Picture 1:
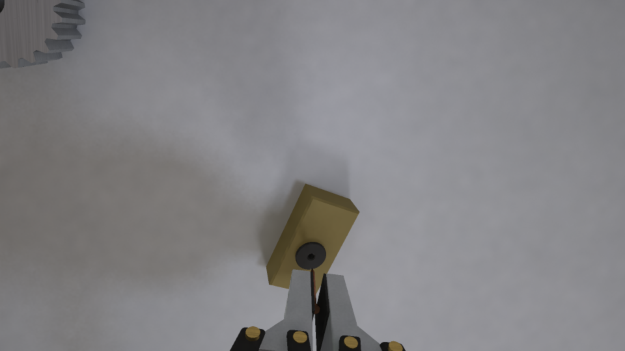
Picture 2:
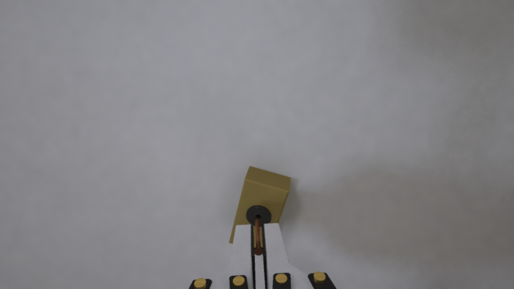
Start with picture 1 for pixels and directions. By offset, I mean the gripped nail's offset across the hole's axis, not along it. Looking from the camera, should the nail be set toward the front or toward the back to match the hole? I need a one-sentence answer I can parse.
It should be set toward the front.
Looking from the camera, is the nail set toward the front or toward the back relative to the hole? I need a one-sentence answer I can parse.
It is set toward the back.
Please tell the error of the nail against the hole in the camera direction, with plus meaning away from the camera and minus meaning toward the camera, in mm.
+2.9 mm
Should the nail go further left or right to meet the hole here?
right
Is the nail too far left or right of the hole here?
left
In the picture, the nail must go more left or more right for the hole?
More right
